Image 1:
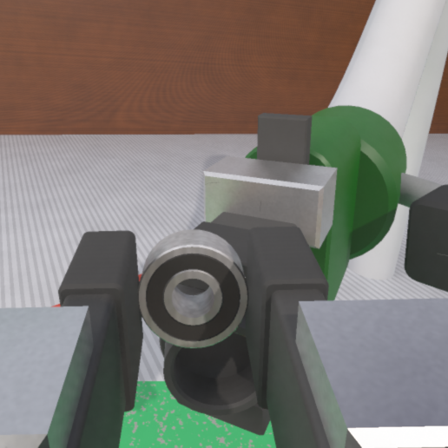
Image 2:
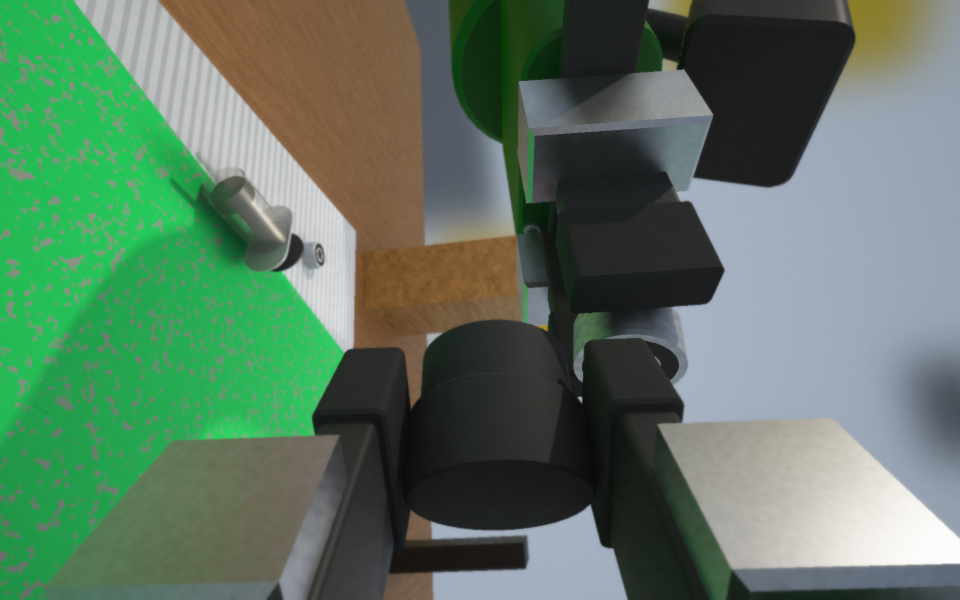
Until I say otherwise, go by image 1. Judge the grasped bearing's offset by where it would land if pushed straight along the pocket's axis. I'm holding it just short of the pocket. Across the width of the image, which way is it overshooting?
To the left.

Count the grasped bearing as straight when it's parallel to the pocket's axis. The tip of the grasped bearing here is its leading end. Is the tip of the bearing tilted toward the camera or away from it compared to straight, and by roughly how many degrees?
Away from the camera, 7°

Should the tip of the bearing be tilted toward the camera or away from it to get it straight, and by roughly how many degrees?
Toward the camera, 7°

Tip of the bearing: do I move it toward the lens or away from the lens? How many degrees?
Toward the lens, 7°

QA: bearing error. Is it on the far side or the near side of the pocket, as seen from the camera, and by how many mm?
Near side, 25 mm

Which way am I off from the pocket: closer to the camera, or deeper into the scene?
Closer to the camera.

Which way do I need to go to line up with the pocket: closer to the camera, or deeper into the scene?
Deeper into the scene.
